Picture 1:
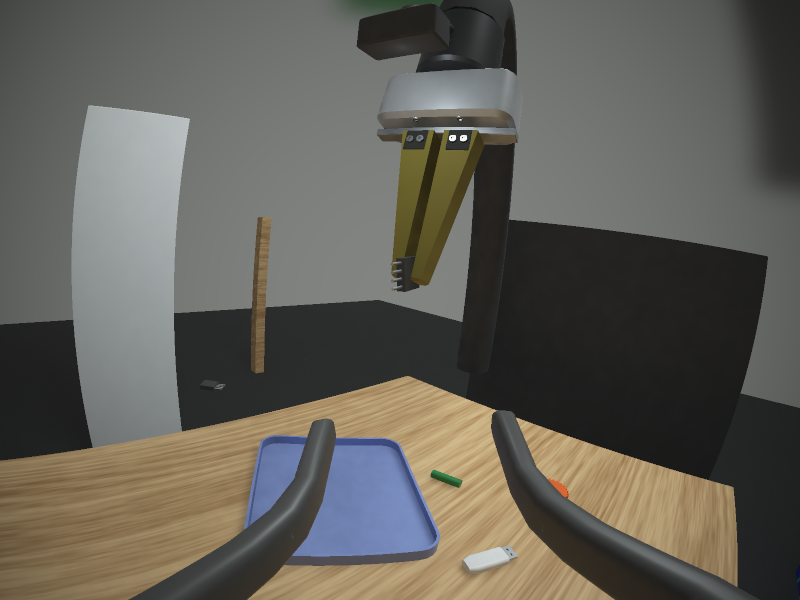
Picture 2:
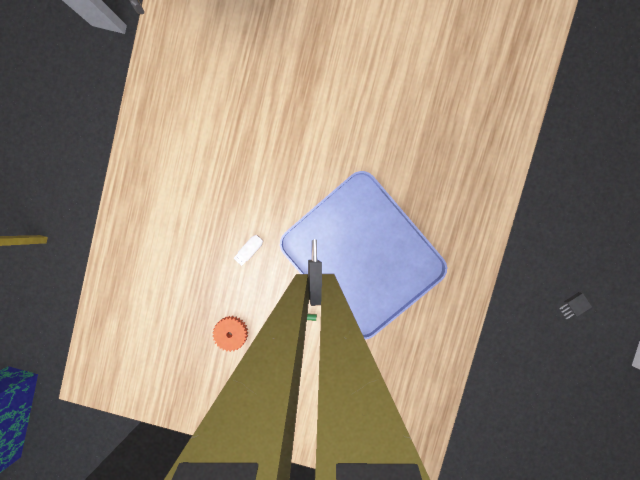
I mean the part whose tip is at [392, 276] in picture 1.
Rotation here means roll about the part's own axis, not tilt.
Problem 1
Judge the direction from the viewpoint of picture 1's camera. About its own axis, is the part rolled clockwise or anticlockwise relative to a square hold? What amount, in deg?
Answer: 7° anticlockwise
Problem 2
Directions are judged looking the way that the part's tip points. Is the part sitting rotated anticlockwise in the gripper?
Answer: No
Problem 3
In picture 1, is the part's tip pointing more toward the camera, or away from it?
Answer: Toward
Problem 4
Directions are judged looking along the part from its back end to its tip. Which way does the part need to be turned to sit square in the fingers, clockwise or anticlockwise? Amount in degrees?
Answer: 7° anticlockwise
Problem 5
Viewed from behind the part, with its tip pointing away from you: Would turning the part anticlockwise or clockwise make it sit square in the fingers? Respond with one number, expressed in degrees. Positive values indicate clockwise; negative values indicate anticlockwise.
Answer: -7
